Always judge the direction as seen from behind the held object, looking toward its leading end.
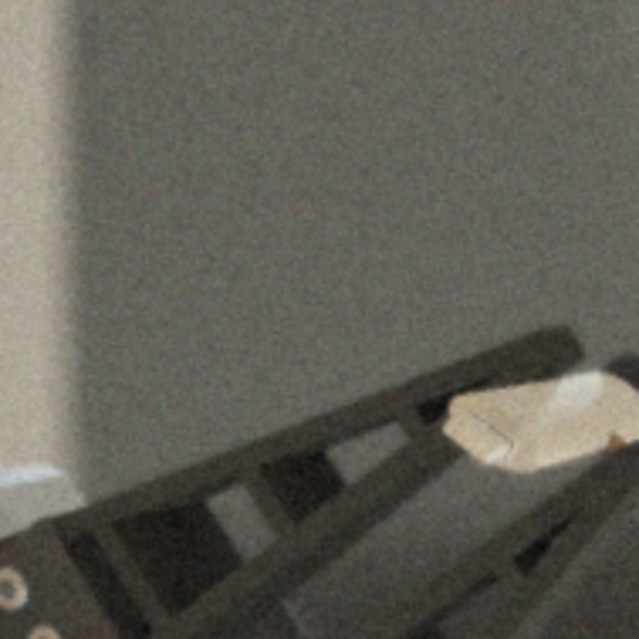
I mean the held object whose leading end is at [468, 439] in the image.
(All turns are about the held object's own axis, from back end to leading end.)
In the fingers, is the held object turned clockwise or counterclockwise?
Clockwise

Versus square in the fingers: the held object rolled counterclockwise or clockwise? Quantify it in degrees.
Clockwise, 20 degrees
